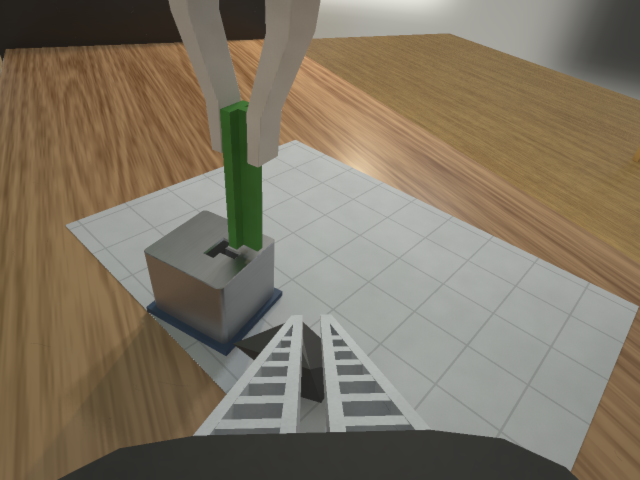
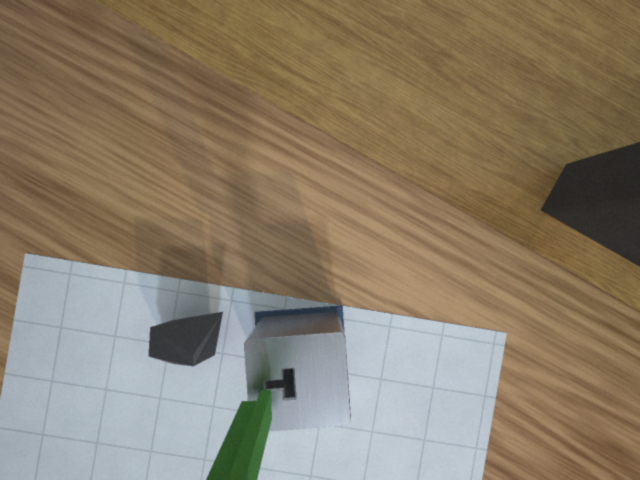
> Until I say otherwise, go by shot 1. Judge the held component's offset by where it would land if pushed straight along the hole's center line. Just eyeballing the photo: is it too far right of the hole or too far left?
It's too far right.
